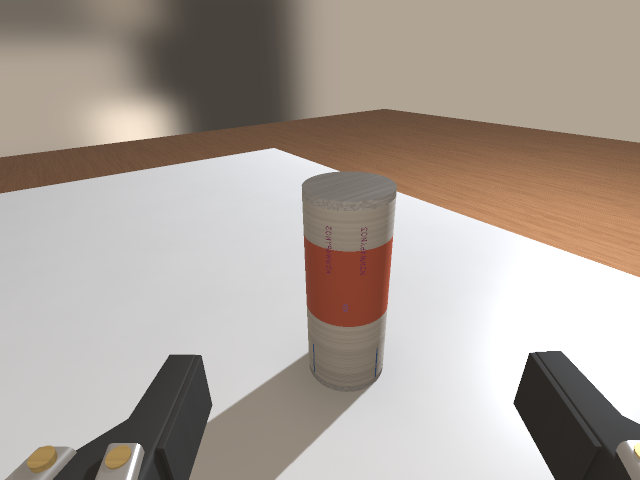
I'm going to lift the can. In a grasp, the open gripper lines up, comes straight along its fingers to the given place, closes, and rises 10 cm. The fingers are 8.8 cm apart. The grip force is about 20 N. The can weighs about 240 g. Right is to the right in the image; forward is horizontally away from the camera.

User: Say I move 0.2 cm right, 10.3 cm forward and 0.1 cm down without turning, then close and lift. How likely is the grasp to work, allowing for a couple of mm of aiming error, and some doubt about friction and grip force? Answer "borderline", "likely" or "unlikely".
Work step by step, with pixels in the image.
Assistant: Open fingertips: [263, 228] and [428, 226]
Their height above the table: 11.7 cm
Way in: clear.
The fingers overlap it by 0.7 cm from their tips.
They only catch its edge, so the first finger pushes it aside.
Answer: unlikely
